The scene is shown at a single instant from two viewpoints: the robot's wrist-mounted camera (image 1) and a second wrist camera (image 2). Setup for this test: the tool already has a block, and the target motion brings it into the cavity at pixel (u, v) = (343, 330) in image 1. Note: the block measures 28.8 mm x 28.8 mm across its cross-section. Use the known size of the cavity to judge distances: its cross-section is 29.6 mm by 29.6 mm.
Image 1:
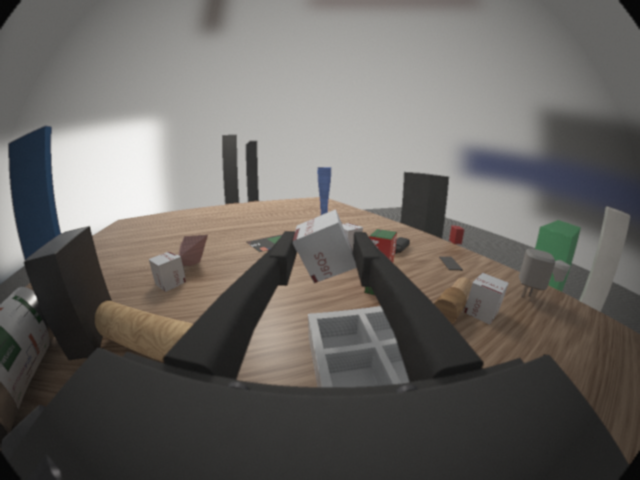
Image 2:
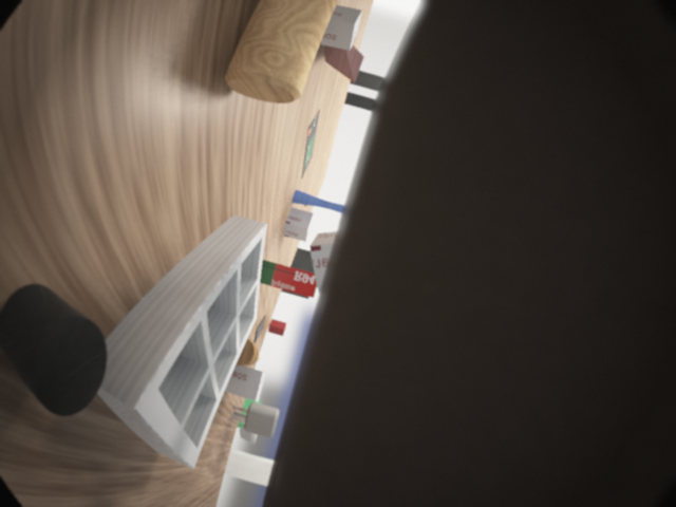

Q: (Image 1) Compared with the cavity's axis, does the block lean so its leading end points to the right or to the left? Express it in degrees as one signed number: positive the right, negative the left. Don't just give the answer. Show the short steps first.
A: Leading end at [334, 265]
30 mm back along its center line: [316, 225]
If it were straight, that would be at [335, 221]
The difference has a component of 19.1 px to the left
At about 1.6 px/mm, that's 19.1 / 1.6 = 11.9 mm
Its back end leans asin(11.9 / 30) = 23° that way, so its leading end points to the right
Final answer: 23
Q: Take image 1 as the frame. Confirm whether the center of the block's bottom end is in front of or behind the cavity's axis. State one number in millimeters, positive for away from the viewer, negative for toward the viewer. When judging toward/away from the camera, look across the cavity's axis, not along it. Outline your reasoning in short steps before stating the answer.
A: Image 1: leading end at [334, 265], cavity at [343, 330]
Image 2: leading end at [317, 261], cavity at [250, 272]
Let g be the gap along the axis, d the offset away from image 1's camera, and s the offset to the right in image 1
s ≈ -7.6 mm
In image 1 it looks 42.5 mm out along the axis: 0.76 g + 0.64 d + 0.02 s = 42.5
In image 2 it looks 37.4 mm out along the axis: 0.97 g + 0.23 d + 0.1 s = 37.4
Solving: g = 32.8 mm, d = 27.7 mm
Final answer: 27.7
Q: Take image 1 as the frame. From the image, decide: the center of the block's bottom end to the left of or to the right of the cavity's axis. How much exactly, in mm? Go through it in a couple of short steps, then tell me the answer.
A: Leading end at [334, 265], cavity at [343, 330]
Gap along the axis ≈ 33.1 mm
Pushed straight in, it lands at [333, 306]
Its miss has a component of 11.2 px to the left
Scale that way ≈ 1.47 px/mm
Offset = 11.2 / 1.47 = 7.6 mm
Final answer: 7.6 mm left
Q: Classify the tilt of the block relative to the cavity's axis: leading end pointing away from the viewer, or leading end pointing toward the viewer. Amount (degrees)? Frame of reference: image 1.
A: 5 degrees away
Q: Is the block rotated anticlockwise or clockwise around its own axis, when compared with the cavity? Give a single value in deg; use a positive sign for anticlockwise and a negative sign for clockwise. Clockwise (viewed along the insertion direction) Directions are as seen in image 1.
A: -10
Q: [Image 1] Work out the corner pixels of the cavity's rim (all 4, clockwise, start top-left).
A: [316, 318], [358, 314], [372, 342], [323, 348]
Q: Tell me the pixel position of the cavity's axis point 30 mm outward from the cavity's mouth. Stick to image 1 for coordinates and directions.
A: [345, 290]
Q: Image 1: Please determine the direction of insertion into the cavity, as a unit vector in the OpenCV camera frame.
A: [0.00, 0.95, 0.32]
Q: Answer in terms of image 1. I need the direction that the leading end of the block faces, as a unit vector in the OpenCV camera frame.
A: [0.40, 0.85, 0.33]
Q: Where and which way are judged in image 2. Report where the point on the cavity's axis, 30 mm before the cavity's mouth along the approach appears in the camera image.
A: [304, 287]
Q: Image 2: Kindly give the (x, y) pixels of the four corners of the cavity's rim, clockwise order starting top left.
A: [262, 236], [257, 279], [239, 310], [241, 263]
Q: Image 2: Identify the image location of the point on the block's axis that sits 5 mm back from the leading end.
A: [325, 260]
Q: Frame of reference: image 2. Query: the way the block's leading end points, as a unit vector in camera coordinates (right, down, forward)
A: [-0.99, 0.11, 0.12]
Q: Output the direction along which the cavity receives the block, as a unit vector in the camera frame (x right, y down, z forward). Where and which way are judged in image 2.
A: [-0.96, -0.26, -0.06]
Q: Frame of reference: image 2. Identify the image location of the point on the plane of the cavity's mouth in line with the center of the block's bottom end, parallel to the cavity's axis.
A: [266, 247]
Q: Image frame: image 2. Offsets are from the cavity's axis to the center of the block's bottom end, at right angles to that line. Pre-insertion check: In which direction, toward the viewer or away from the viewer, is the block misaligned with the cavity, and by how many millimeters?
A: Away from the viewer, 22.6 mm
